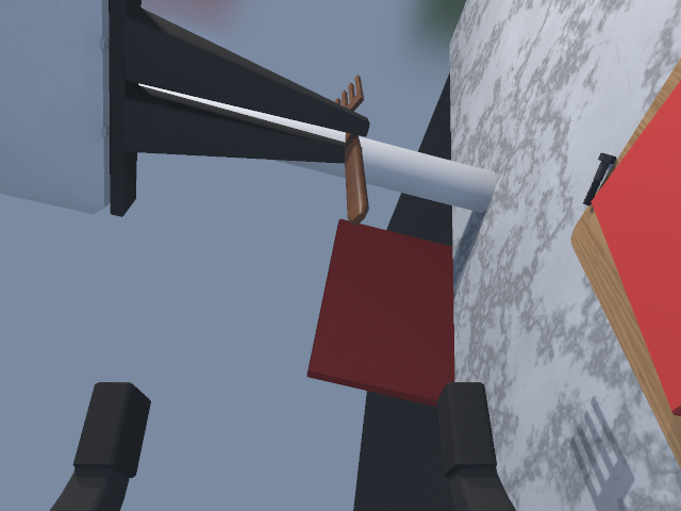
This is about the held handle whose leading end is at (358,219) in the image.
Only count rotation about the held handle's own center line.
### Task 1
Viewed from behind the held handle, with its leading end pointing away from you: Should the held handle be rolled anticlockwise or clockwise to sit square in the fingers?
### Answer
clockwise
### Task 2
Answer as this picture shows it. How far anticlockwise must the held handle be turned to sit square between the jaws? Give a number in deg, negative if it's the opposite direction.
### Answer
+26
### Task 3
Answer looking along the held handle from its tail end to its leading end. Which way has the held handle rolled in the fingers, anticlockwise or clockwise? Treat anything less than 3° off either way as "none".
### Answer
anticlockwise
